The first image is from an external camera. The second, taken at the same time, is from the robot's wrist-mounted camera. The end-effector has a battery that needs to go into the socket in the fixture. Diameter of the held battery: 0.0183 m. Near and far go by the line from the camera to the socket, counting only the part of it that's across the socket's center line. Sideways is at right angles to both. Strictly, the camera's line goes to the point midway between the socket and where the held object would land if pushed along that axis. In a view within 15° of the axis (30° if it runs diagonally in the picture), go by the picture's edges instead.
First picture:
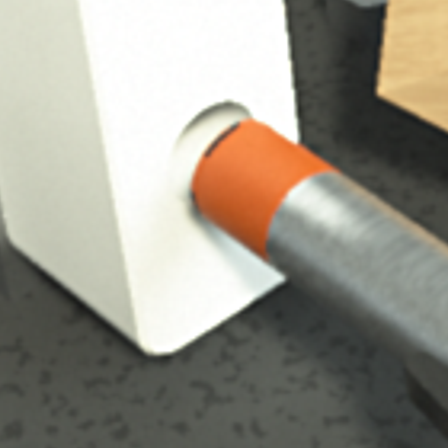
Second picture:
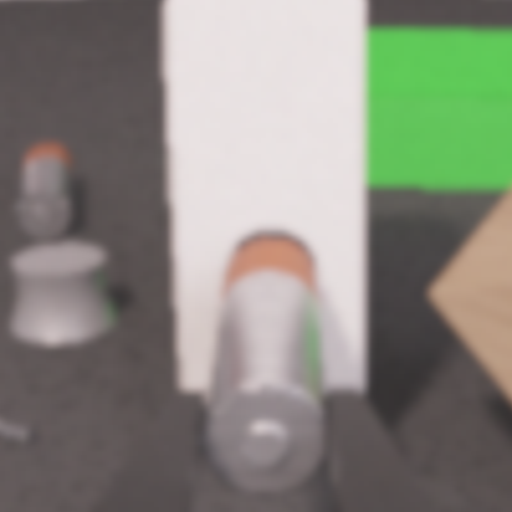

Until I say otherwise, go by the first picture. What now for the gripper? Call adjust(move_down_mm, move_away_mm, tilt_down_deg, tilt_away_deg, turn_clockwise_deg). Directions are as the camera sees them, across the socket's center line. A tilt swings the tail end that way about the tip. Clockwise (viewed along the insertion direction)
adjust(-0.2, 0.0, 0, 0, 0)
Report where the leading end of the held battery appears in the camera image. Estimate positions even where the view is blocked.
[233, 169]
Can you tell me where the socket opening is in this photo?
[211, 152]
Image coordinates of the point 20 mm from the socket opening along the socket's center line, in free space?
[292, 208]
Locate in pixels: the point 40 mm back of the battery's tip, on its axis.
[402, 288]
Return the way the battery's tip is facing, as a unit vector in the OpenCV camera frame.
[-0.62, -0.45, 0.64]
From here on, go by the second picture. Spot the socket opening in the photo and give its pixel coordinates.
[271, 272]
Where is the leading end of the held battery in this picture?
[270, 282]
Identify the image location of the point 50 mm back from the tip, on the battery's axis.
[266, 396]
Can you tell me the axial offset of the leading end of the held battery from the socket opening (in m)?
0.006 m
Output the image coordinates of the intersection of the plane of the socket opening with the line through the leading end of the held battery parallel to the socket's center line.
[270, 272]
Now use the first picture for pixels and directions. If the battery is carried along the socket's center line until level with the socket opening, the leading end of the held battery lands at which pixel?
[210, 153]
